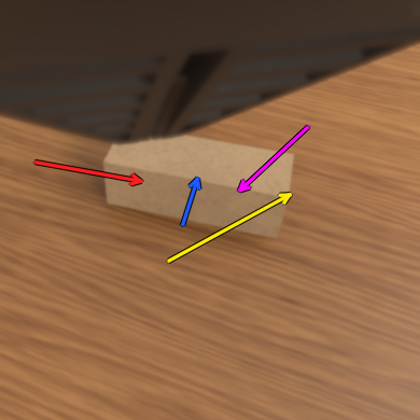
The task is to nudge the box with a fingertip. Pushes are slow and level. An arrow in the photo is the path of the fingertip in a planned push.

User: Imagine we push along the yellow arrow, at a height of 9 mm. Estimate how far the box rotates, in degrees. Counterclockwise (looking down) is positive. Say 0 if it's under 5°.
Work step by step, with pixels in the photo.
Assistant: The push goes from [168, 260] to [289, 194].
In the photo, it goes mostly right.
The center of mass is at [197, 179]. Projected to the push's height, it's at [196, 186].
The push's line passes below the center of mass.
Pushing right, below the center of mass, turns it counterclockwise.
Answer: 26
